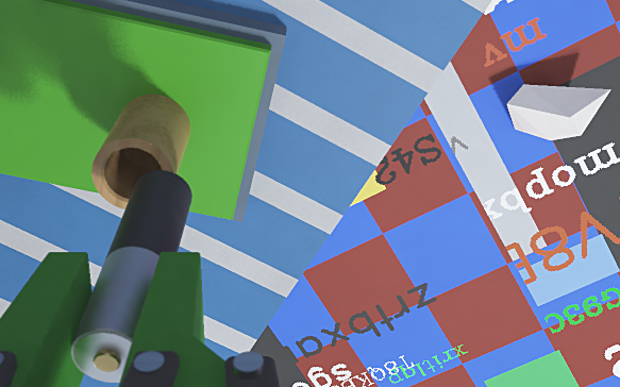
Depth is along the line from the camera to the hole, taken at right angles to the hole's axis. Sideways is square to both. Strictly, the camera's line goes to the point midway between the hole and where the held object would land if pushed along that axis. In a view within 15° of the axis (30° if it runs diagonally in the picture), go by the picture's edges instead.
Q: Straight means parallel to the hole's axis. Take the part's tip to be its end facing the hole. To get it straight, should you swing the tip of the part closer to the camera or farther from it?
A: farther
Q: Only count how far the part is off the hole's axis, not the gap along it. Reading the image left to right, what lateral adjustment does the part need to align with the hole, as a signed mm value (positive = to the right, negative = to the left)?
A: -8.6 mm
